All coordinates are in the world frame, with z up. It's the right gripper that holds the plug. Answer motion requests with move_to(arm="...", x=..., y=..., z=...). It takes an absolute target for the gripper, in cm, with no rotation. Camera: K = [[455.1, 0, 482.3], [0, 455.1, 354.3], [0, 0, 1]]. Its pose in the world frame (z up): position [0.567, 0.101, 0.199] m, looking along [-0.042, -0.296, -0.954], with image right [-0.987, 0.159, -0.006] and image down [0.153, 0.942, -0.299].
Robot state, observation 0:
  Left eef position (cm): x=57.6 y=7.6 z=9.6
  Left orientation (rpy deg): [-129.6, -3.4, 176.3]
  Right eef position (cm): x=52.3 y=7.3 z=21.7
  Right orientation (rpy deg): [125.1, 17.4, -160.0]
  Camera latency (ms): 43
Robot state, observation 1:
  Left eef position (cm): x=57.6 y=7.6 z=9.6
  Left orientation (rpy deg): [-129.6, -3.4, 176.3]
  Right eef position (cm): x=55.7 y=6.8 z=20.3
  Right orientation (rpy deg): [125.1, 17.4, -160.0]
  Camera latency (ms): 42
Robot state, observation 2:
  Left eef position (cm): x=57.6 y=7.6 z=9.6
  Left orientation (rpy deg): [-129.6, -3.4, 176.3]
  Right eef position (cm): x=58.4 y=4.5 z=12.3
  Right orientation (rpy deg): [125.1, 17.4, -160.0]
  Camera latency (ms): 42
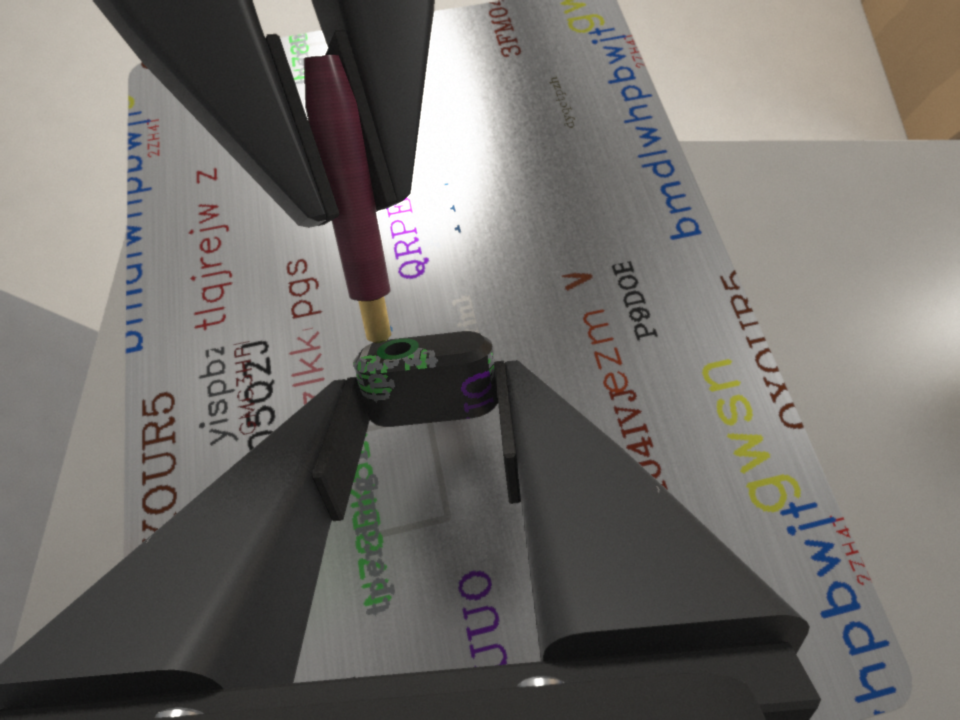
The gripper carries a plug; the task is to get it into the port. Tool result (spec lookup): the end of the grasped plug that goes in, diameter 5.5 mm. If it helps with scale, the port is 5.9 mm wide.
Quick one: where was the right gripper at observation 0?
x=52.3 y=7.3 z=21.7
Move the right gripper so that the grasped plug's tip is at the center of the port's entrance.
move_to(arm="right", x=58.0, y=4.8, z=12.4)
